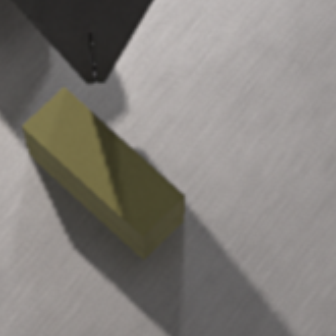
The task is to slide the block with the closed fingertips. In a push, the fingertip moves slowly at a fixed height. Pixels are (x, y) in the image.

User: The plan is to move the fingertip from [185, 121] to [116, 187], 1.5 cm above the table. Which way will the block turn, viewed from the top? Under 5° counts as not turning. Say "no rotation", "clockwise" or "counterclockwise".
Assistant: clockwise
